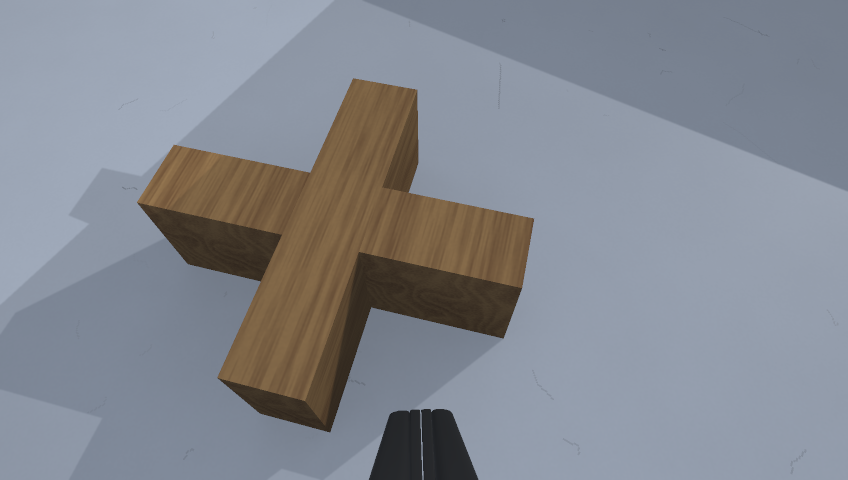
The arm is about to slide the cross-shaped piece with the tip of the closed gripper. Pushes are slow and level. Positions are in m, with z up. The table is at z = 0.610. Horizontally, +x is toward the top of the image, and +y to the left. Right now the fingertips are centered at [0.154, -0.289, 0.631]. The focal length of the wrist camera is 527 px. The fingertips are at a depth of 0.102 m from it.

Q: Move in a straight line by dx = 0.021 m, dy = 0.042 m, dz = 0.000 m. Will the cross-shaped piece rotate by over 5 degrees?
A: Yes

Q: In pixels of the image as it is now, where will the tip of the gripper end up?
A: [224, 315]

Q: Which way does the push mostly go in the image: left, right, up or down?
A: left
